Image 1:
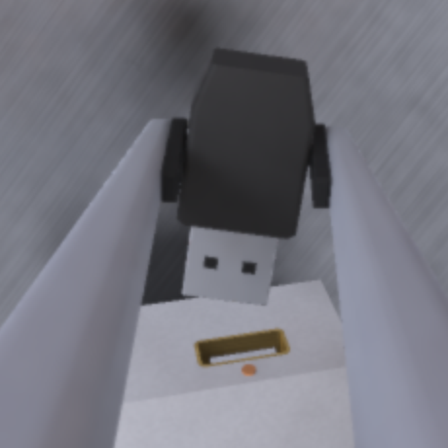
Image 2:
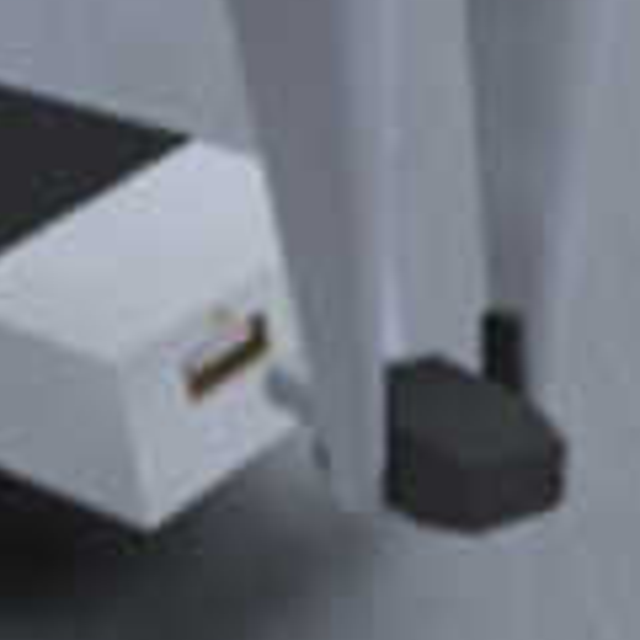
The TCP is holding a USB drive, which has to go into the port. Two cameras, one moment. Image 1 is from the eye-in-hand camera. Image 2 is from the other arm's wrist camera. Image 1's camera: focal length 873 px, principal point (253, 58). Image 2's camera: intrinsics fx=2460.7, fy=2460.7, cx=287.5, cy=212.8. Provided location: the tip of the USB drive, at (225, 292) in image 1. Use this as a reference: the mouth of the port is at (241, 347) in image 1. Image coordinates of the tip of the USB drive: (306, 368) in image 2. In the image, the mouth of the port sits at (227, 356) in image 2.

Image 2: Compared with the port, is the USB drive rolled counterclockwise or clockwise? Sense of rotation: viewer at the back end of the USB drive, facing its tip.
Clockwise

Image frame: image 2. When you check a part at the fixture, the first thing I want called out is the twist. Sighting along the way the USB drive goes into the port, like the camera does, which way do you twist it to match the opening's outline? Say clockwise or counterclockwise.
counterclockwise

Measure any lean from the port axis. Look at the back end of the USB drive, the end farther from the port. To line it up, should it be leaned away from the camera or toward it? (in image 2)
Away

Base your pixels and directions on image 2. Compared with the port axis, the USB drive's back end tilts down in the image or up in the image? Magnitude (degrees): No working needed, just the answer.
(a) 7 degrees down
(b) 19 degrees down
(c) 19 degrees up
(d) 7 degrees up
a

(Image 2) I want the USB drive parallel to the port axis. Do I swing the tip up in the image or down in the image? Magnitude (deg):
Down, 7 degrees
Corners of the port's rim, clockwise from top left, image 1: (197, 343), (279, 330), (287, 351), (202, 365)
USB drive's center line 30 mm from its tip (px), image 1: (255, 94)
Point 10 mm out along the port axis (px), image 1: (239, 288)
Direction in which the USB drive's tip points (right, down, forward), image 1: [-0.14, 0.95, 0.29]
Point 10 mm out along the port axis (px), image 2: (294, 379)
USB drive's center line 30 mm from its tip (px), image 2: (489, 471)
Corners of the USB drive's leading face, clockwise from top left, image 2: (262, 361), (350, 337), (348, 375), (261, 399)
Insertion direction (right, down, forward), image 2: [-0.73, -0.21, 0.65]
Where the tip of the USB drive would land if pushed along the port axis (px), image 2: (240, 345)
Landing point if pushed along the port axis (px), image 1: (228, 350)
